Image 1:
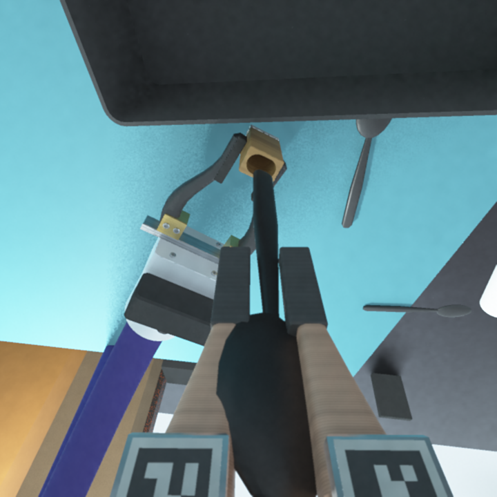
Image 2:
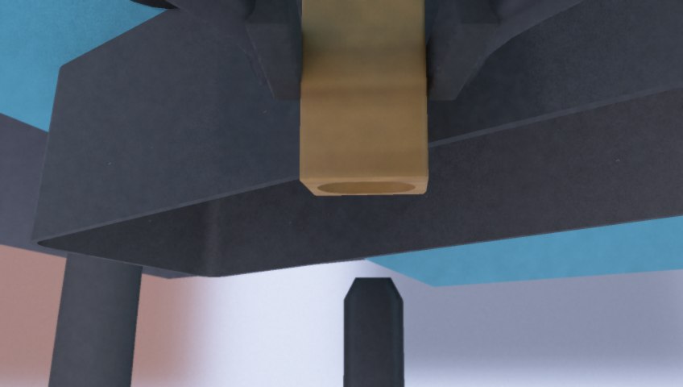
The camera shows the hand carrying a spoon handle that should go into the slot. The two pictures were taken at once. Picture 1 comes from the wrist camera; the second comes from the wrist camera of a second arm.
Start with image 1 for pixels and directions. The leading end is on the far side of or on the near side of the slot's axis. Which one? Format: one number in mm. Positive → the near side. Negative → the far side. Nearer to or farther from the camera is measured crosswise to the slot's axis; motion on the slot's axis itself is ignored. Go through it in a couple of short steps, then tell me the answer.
Image 1: leading end at [262, 173], slot at [261, 166]
Image 2: leading end at [373, 277], slot at [366, 188]
Let g be the gap along the axis, d the offset away from image 1's camera, and s the offset to the right in image 1
s ≈ 0.5 mm
In image 1 it looks 3.6 mm out along the axis: 0.38 g + 0.92 d = 3.6
In image 2 it looks 16.1 mm out along the axis: 0.99 g - 0.14 d + 0.1 s = 16.1
Solving: g = 15.8 mm, d = -2.6 mm
=> 2.6
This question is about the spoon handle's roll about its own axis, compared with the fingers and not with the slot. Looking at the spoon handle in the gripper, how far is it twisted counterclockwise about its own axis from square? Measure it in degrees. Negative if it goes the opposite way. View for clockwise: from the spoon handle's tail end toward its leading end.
-26
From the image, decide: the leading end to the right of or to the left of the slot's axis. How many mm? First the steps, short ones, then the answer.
Leading end at [262, 173], slot at [261, 166]
Gap along the axis ≈ 15.9 mm
Pushed straight in, it lands at [261, 162]
Its miss has a component of 0.9 px right
Scale that way ≈ 1.75 px/mm
Offset = 0.9 / 1.75 = 0.5 mm
=> right, 0.5 mm
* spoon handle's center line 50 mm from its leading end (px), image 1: [265, 226]
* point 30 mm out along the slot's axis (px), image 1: [262, 190]
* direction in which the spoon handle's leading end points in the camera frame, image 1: [0.01, -0.62, 0.79]
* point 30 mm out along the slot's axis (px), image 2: [367, 360]
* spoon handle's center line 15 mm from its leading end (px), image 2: [373, 363]
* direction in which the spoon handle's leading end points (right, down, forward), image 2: [0.00, -0.99, 0.16]
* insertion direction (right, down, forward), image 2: [0.00, -0.99, 0.16]
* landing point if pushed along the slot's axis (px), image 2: [372, 190]
